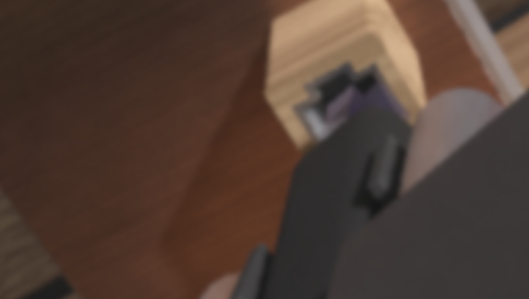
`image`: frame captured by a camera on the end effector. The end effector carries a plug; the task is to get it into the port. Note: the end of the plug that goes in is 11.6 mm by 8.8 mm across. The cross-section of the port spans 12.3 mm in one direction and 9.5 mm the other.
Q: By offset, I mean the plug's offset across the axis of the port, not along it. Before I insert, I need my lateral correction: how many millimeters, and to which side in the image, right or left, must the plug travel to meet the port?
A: 2 mm, left
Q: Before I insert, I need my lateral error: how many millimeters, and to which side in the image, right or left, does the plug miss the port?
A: 2 mm, right
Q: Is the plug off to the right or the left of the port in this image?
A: The right
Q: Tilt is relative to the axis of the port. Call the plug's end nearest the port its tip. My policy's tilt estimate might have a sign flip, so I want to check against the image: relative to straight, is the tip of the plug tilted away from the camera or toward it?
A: The tip is tilted away from the camera.
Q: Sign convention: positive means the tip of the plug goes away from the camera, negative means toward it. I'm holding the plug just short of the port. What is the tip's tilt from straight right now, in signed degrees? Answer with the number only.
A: 5
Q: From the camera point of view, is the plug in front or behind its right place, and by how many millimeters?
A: In front, 2 mm
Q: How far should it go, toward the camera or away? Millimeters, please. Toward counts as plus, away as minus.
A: -2 mm
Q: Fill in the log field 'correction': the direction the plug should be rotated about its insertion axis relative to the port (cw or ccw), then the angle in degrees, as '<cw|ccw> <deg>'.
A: cw 14
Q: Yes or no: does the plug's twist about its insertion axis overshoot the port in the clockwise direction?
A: No
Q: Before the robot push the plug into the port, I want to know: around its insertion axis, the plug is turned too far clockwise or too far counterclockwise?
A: Too far counterclockwise
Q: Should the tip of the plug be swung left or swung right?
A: It should be swung left.
